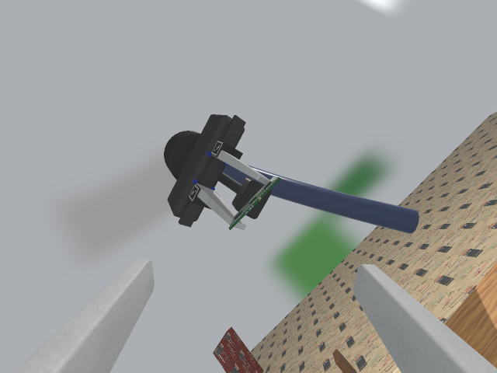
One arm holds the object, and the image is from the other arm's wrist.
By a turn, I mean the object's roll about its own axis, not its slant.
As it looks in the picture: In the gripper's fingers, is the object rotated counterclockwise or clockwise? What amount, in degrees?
16° clockwise
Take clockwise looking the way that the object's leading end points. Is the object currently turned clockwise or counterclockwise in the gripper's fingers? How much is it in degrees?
16° counterclockwise
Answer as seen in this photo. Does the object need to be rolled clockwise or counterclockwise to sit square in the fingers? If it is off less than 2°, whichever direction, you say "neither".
Counterclockwise
